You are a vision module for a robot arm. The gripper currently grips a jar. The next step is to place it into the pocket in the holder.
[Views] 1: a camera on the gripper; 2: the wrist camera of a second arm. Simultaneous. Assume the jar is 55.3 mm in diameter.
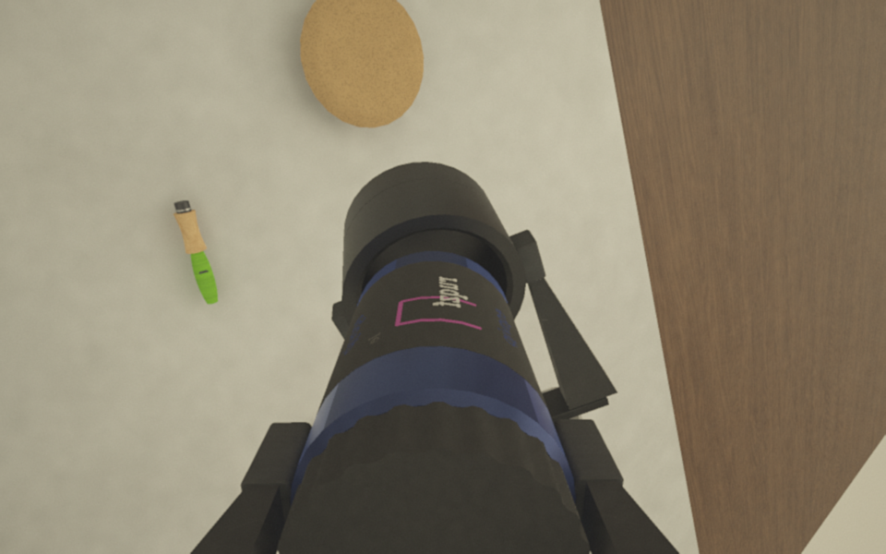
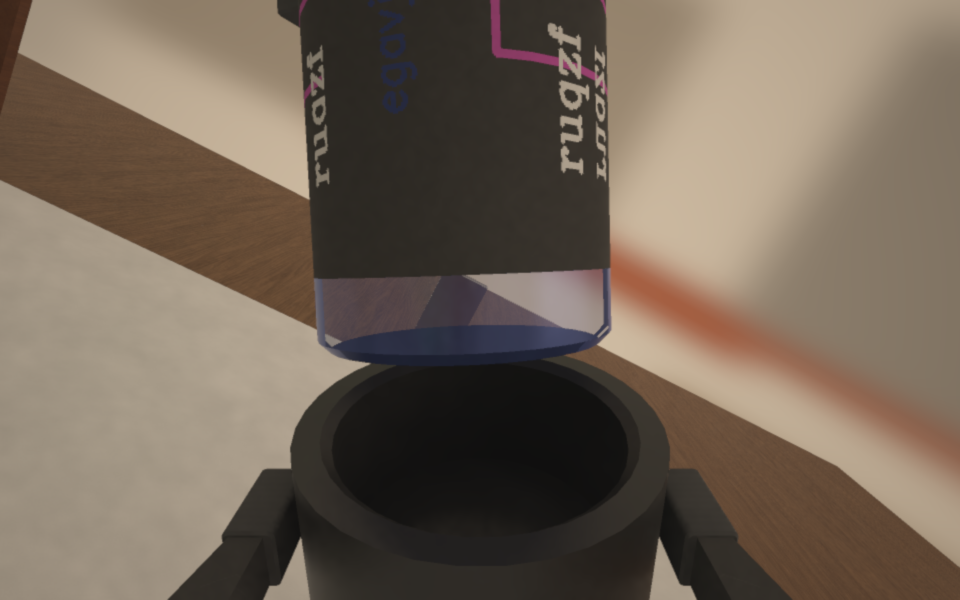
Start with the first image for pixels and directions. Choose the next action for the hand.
Swing the jar's tail end 5° right and 16° away from the camera, pivoting on its leading end. Move the jar 0.32 cm right and 0.19 cm away from the camera. Then slide it straight in.
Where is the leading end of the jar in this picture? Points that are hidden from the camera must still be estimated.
[433, 322]
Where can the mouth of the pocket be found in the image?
[436, 298]
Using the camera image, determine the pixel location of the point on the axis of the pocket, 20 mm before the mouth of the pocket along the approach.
[444, 331]
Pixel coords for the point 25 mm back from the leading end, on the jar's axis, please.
[433, 356]
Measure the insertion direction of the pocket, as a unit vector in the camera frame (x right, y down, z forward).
[-0.15, -0.55, 0.82]
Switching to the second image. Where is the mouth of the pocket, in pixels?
[480, 419]
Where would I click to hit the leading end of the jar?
[465, 340]
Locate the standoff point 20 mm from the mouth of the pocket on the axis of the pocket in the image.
[480, 327]
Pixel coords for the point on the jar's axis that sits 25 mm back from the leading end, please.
[461, 211]
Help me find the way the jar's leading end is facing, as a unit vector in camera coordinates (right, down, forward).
[0.03, 1.00, 0.07]
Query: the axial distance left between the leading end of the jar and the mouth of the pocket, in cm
1.63
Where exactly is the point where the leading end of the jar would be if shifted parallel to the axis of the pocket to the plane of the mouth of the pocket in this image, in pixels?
[466, 412]
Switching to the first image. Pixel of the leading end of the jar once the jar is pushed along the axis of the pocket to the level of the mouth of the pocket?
[427, 296]
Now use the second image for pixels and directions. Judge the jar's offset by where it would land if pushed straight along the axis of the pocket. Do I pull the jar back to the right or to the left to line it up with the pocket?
right
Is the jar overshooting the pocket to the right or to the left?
left
